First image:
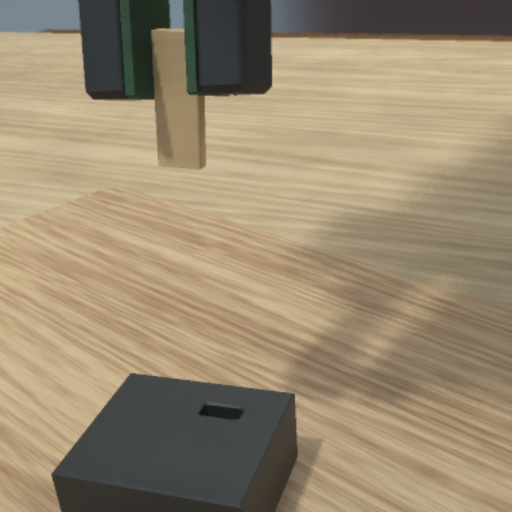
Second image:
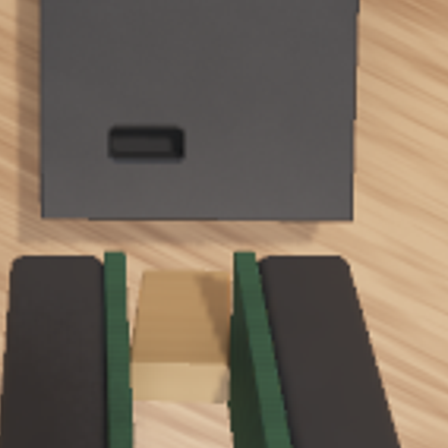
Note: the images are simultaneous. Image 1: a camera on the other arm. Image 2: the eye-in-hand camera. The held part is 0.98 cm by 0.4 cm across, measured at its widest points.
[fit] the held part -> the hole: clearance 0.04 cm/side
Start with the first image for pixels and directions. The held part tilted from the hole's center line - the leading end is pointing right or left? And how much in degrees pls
4 degrees left
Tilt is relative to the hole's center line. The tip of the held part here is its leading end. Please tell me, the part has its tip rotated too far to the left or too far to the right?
Too far to the left.
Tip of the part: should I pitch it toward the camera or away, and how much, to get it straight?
Away, 3°
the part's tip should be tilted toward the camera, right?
no
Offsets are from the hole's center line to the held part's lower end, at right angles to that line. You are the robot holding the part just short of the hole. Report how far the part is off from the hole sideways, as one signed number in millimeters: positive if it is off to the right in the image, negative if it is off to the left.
-2.3 mm
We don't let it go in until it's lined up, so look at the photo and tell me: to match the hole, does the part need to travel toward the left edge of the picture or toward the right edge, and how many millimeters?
Toward the right edge, 2.3 mm
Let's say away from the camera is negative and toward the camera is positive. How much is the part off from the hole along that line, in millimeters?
-5.9 mm
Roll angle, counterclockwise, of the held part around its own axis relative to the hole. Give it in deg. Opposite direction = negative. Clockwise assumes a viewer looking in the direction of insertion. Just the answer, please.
0
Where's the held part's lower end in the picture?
(182, 165)
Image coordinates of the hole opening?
(220, 410)
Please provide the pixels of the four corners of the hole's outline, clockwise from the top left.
(204, 402), (244, 407), (238, 419), (197, 413)
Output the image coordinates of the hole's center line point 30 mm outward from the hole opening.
(208, 302)
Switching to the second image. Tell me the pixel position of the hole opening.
(146, 144)
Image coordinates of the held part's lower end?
(186, 287)
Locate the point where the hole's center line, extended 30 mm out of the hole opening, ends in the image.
(146, 189)
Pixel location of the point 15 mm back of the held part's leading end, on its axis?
(181, 338)
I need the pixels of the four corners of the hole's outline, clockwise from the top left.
(110, 128), (183, 128), (183, 160), (110, 160)
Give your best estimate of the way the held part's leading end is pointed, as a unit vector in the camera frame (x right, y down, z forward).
[0.09, -0.26, 0.96]
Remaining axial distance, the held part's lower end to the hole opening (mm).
59.7 mm
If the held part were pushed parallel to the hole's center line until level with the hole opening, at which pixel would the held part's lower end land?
(177, 174)
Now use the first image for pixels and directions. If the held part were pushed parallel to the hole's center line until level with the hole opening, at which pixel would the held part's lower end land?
(209, 398)
